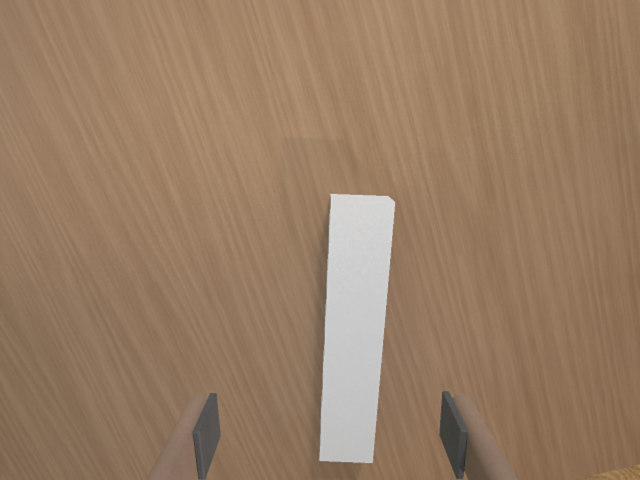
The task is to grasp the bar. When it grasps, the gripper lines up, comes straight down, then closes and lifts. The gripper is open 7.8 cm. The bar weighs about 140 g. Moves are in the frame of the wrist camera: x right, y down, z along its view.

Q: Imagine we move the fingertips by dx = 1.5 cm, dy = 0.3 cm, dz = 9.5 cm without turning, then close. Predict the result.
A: The fingers miss it, and close on air.
